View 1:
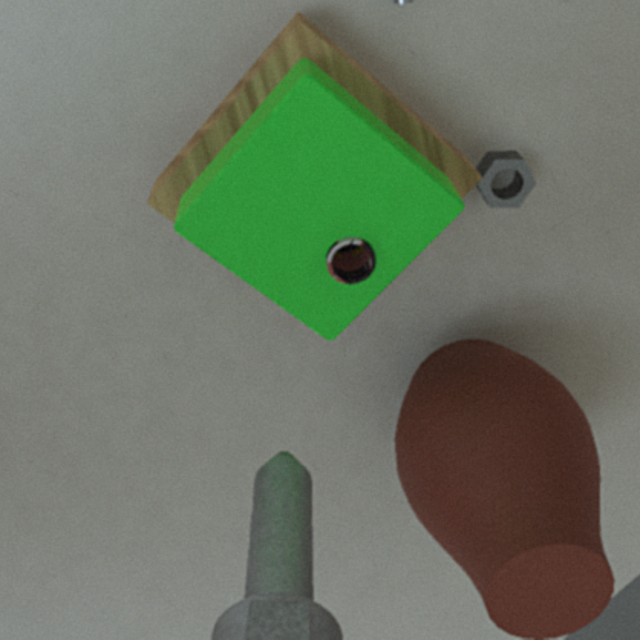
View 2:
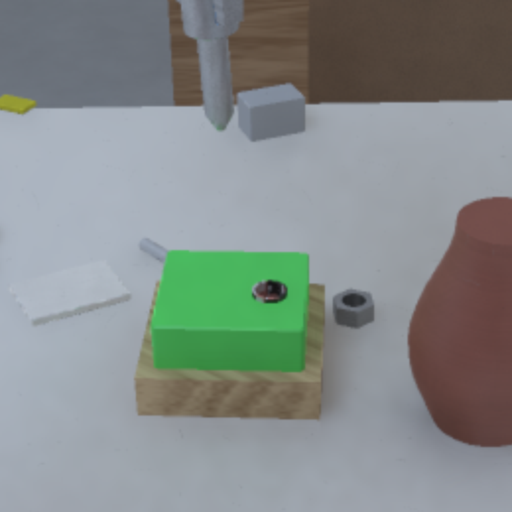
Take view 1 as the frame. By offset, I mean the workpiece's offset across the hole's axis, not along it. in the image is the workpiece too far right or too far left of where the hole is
too far left

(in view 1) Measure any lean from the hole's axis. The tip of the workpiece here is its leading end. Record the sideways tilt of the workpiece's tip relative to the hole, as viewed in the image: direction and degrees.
Right, 2.9°

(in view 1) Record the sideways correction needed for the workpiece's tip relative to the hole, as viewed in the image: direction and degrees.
Left, 2.9°
